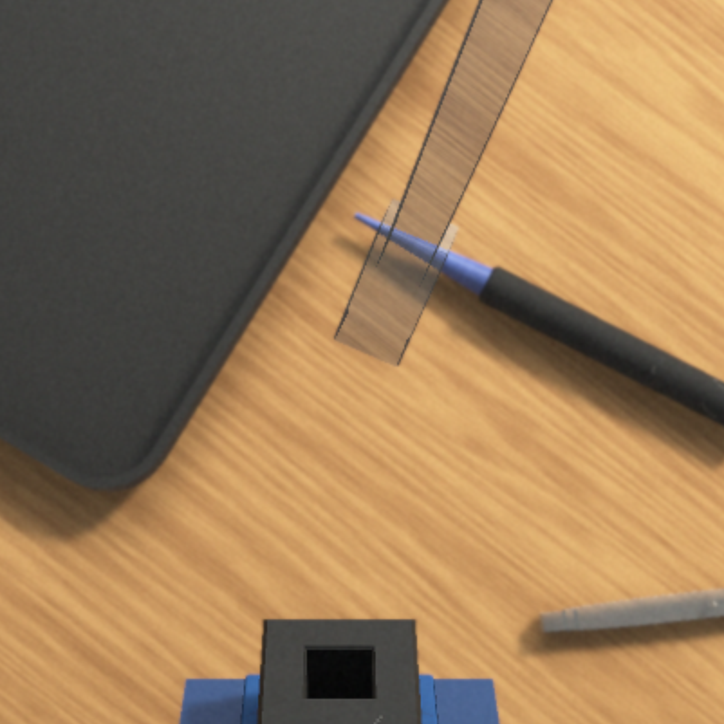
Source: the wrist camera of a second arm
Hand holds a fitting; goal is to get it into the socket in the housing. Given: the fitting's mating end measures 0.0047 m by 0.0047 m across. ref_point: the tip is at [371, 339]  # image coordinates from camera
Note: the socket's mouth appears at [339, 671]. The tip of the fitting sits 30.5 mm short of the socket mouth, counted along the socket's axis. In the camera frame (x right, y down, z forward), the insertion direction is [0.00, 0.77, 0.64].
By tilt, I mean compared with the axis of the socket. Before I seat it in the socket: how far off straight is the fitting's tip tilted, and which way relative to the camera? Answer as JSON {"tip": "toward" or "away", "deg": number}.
{"tip": "toward", "deg": 3}

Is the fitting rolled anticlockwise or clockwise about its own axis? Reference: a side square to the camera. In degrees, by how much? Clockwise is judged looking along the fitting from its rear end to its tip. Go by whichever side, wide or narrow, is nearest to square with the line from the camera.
0°

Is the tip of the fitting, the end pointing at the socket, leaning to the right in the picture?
No

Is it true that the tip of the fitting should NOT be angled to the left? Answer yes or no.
yes

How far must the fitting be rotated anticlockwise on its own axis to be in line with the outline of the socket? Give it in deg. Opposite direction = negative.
13

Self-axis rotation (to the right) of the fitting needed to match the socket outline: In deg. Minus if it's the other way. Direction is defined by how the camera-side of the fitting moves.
13

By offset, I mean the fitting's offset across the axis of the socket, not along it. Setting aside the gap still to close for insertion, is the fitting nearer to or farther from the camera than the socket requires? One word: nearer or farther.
farther
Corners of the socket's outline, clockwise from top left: [307, 648], [371, 648], [373, 696], [305, 696]
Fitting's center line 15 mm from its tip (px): [456, 141]
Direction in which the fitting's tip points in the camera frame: [-0.34, 0.75, 0.57]
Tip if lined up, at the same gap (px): [339, 358]
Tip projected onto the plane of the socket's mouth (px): [366, 650]
